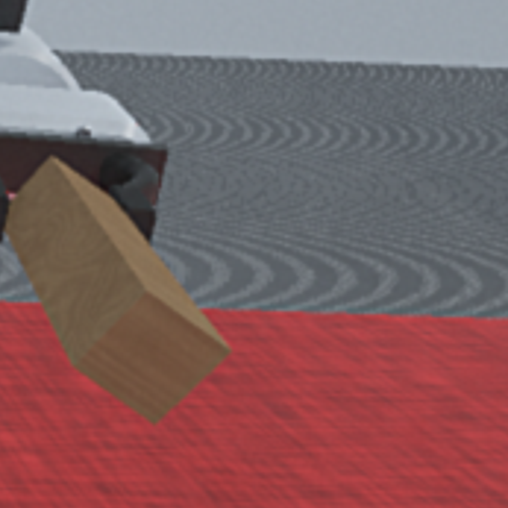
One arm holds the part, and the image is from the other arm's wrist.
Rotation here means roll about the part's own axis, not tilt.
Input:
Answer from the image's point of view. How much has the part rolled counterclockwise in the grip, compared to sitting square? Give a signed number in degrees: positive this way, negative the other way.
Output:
-31

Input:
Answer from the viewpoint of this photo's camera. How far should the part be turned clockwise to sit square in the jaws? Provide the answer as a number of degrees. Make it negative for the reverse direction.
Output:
-31
